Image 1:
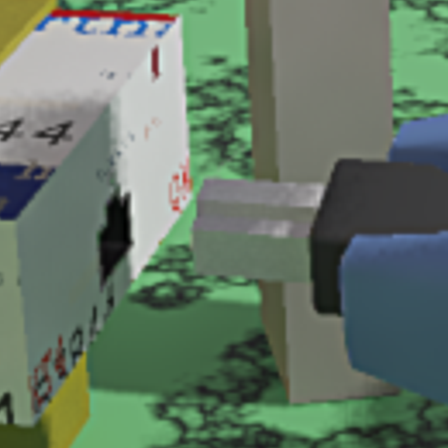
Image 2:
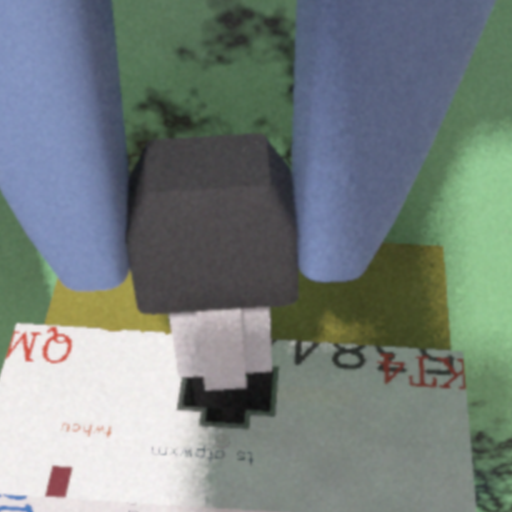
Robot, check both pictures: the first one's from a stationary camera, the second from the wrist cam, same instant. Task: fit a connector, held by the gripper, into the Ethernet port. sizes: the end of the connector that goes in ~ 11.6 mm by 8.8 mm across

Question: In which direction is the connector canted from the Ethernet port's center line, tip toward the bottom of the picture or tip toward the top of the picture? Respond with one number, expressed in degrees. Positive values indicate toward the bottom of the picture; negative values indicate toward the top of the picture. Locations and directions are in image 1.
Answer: 0
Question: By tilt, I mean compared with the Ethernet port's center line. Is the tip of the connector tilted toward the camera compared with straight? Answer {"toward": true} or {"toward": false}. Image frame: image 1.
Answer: {"toward": true}
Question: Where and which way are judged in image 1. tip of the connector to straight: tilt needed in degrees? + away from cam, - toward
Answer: +3°
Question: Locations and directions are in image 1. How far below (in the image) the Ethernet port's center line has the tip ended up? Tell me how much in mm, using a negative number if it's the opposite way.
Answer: -2.7
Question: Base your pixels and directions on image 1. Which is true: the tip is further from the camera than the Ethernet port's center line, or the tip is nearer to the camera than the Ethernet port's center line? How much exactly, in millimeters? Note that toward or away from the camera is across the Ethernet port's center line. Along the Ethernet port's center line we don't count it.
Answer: nearer, 1.3 mm
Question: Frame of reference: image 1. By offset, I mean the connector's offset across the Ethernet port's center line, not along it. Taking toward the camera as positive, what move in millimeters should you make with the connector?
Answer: -1.3 mm
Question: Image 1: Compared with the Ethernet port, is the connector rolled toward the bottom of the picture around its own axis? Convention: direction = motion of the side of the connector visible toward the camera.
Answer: yes
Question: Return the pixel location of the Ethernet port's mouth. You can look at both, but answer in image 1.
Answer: [115, 239]
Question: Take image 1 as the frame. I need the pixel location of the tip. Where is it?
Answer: [202, 225]
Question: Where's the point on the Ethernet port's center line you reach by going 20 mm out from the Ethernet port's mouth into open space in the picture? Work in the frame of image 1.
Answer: [272, 253]
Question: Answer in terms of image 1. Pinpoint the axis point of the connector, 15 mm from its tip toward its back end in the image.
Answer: [325, 235]
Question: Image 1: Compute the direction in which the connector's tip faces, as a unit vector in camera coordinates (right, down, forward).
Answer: [-0.91, -0.06, 0.40]
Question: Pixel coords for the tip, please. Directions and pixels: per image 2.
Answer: [224, 354]
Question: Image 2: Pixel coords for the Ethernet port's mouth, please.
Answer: [228, 388]
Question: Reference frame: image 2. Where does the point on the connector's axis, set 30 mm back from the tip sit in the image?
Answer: [208, 178]
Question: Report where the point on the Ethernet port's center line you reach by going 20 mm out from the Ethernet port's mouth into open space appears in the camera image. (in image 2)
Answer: [226, 292]
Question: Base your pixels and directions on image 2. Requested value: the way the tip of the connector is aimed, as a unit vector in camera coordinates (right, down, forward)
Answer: [0.02, 0.72, 0.69]
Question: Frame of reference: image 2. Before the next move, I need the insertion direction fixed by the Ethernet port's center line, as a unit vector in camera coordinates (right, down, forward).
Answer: [-0.02, 0.71, 0.70]
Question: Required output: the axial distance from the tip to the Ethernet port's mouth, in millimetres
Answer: 11.5 mm
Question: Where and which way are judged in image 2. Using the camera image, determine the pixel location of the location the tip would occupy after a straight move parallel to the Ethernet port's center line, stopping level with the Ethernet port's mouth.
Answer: [225, 406]
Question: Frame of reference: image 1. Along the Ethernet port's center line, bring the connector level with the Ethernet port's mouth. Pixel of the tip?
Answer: [113, 218]
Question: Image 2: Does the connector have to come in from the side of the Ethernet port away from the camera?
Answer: No
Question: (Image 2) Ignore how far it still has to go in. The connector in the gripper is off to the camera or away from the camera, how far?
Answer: To the camera, 2.9 mm.
